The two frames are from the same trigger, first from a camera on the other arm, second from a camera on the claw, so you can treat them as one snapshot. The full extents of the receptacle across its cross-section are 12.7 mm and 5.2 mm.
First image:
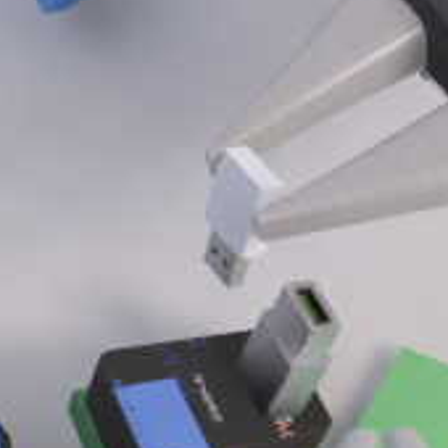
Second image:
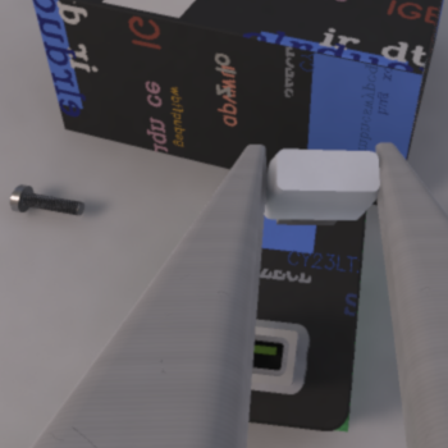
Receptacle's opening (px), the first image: (313,305)
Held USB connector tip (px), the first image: (222,272)
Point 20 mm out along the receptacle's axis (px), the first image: (340,255)
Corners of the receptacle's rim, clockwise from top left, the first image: (295,289), (310,287), (331,322), (315,324)
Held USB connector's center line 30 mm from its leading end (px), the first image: (251,176)
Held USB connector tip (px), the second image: (305,214)
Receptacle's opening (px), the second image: (251,353)
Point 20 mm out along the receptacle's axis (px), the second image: (240,351)
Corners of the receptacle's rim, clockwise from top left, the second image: (222,336), (284,343), (280,371), (218,363)
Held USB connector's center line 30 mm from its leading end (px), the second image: (326,174)
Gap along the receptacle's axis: 9 mm
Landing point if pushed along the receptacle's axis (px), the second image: (305,222)
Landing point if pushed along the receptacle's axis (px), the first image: (212,295)
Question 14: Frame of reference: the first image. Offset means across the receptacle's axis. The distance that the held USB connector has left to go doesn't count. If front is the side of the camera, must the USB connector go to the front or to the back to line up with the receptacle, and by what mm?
To the back, 13 mm.
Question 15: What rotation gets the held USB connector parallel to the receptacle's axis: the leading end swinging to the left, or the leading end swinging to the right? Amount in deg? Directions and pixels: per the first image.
Left, 6 degrees
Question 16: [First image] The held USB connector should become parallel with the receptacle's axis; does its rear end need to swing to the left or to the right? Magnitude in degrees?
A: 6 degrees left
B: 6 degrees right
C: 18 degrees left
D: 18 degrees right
B
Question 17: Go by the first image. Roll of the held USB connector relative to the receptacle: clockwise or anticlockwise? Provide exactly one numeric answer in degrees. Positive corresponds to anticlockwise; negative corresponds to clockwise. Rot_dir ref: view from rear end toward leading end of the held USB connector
+7
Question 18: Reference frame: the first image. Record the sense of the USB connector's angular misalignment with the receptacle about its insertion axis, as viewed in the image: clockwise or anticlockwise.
anticlockwise
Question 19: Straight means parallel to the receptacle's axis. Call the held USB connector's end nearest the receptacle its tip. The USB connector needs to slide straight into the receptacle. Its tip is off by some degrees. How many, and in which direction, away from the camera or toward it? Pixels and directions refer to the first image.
5 degrees, toward the camera.
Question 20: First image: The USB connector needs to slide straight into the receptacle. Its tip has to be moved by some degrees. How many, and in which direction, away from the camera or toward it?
5 degrees, away from the camera.
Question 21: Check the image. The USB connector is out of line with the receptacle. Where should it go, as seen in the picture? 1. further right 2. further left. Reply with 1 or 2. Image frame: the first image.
1
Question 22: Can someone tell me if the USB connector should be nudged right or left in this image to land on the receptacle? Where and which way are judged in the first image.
It should be nudged right.
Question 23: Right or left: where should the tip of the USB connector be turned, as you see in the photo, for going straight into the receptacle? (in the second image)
right
